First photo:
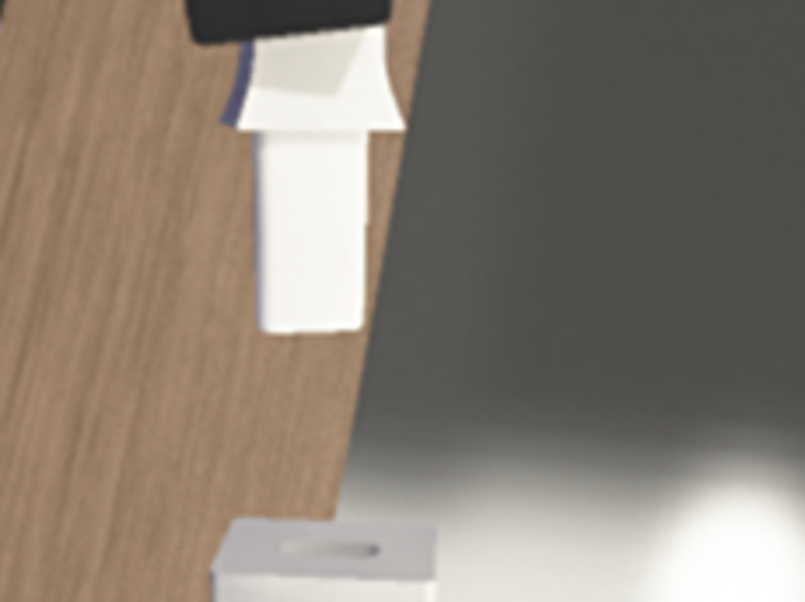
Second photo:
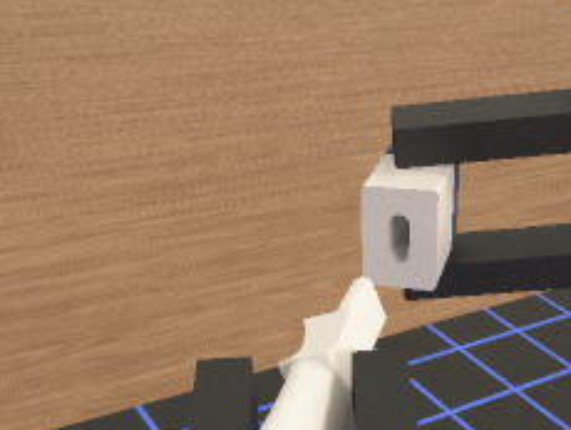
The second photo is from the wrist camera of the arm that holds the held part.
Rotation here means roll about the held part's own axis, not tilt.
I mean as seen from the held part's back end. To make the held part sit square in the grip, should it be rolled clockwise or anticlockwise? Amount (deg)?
21° clockwise
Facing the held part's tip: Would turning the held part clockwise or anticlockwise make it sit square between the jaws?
Anticlockwise
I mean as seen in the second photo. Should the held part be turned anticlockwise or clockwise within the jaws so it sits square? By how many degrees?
21° clockwise
